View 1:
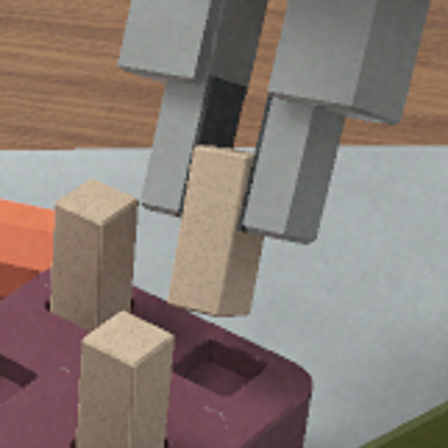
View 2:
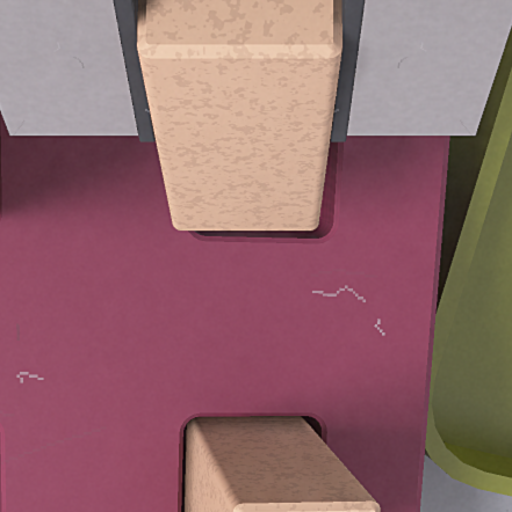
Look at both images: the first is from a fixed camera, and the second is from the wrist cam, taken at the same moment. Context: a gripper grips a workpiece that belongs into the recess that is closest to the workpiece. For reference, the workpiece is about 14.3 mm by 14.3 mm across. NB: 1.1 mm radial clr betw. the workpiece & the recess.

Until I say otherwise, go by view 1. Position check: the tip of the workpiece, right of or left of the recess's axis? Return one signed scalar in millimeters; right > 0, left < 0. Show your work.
Tip at (208, 310), recess at (218, 366)
Gap along the axis ≈ 13.5 mm
Pushed straight in, it lands at (203, 357)
Its miss has a component of 16.0 px left
Scale that way ≈ 4.34 px/mm
Offset = 16.0 / 4.34 = 3.7 mm
=> -3.7

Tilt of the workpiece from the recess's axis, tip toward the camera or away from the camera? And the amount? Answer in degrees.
Toward, 27°

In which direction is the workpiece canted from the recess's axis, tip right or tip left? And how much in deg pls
Left, 4°

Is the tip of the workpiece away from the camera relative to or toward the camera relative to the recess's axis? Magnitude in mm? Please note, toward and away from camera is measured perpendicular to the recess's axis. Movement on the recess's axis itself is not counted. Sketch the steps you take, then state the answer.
Tip at (208, 310), recess at (218, 366)
Gap along the axis ≈ 13.5 mm
Pushed straight in, it lands at (203, 357)
Its miss has a component of 6.8 px away from the camera
Scale that way ≈ 2.6 px/mm
Offset = 6.8 / 2.6 = 2.6 mm
=> Away, 2.6 mm
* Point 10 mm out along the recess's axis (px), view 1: (222, 331)
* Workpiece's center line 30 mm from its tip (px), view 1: (232, 178)
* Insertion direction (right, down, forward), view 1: [-0.02, 0.74, 0.67]
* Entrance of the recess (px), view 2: (265, 162)
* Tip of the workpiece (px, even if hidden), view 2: (245, 164)
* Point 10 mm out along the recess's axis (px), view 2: (283, 167)
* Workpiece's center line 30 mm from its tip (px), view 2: (241, 4)
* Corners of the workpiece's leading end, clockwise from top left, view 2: (181, 102), (310, 102), (311, 226), (179, 226)
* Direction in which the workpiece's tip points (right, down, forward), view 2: [0.00, 0.17, 0.98]
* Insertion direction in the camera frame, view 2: [-0.18, -0.27, 0.95]
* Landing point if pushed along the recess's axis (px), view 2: (224, 158)
